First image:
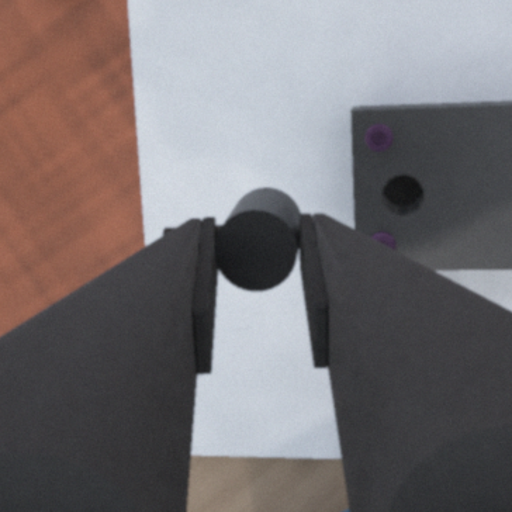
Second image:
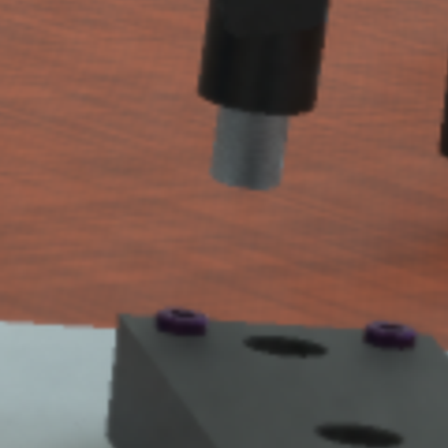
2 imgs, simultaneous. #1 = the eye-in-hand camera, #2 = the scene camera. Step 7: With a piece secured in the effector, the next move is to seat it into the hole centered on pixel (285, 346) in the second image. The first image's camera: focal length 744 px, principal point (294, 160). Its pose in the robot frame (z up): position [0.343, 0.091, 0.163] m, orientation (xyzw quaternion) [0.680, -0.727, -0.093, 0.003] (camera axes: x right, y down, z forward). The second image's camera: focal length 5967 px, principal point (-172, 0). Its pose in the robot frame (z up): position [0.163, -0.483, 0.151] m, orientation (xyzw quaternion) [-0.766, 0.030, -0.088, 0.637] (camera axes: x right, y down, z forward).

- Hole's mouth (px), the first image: (403, 195)
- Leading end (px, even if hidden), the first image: (270, 212)
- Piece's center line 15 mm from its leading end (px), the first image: (263, 229)
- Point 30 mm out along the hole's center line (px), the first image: (407, 230)
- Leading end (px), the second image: (244, 179)
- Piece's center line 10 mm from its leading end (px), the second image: (257, 88)
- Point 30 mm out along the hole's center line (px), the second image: (317, 56)
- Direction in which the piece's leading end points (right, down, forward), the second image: [-0.12, 0.96, 0.25]
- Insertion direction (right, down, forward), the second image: [-0.10, 0.98, 0.17]
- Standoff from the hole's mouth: 12 mm
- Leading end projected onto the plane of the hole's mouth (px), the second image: (232, 288)
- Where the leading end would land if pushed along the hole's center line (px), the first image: (279, 200)
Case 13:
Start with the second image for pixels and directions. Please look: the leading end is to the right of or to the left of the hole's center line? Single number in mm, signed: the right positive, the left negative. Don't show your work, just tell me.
-6
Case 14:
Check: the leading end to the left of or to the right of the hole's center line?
Left
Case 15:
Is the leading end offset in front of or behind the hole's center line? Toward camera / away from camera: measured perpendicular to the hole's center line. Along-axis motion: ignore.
Behind
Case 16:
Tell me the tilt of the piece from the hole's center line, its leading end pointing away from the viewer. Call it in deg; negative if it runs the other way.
+4.1
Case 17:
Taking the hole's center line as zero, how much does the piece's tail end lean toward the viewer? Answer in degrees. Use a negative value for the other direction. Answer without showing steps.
+4.1
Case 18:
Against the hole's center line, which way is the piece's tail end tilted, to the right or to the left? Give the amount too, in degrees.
Right, 1.6°
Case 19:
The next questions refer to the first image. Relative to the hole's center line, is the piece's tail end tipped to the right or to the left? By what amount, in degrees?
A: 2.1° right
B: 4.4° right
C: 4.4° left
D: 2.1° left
B
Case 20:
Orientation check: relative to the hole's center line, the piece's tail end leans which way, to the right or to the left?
Right
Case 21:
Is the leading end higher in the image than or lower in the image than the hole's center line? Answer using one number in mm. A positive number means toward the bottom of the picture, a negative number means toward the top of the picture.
+2
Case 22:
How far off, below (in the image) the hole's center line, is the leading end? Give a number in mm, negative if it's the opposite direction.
+2
